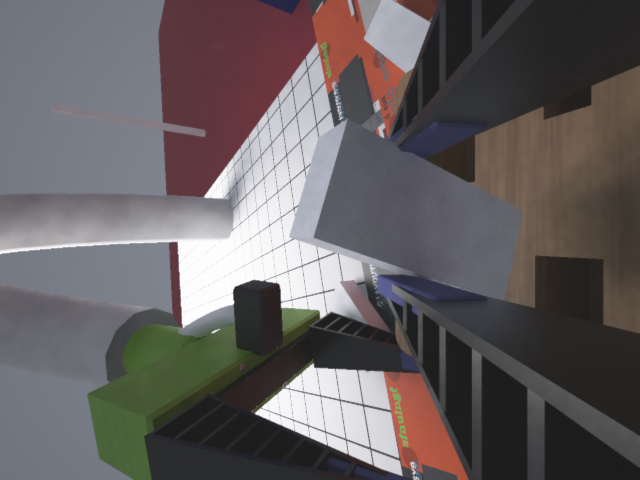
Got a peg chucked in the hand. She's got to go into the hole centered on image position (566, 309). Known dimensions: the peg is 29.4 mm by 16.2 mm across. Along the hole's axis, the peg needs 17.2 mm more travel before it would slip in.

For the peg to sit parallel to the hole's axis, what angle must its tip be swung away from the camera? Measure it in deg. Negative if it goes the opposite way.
-5

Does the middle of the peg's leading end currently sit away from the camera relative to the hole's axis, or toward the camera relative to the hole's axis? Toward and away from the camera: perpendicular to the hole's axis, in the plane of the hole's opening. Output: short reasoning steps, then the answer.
Tip at x=490, y=255, hole at x=566, y=309
Gap along the axis ≈ 17.2 mm
Pushed straight in, it lands at x=524, y=253
Its miss has a component of 29.4 px away from the camera
Scale that way ≈ 3.04 px/mm
Offset = 29.4 / 3.04 = 9.7 mm
Answer: away

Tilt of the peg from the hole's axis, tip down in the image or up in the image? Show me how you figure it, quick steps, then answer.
Tip at x=490, y=255
50 mm back along its center line: x=368, y=203
If it were straight, that would be at x=359, y=259
The difference has a component of 52.6 px up in the image
At about 3.62 px/mm, that's 52.6 / 3.62 = 14.5 mm
Its rear end leans asin(14.5 / 50) = 17° that way, so its tip points down in the image
Answer: down

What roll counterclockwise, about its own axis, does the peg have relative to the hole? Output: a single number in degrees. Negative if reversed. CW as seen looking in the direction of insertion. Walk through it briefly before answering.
Across its tip, its midline runs from x=480, y=298 to x=499, y=212
Matched to the hole, that would run from x=480, y=298 to x=499, y=212
So it's rolled about 0°
Answer: 0

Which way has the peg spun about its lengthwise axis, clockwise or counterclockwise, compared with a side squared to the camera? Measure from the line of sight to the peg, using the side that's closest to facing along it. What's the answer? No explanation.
counterclockwise

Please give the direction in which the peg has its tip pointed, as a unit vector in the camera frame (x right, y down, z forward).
[0.87, 0.30, 0.39]

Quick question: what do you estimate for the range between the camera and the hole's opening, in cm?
13.3 cm
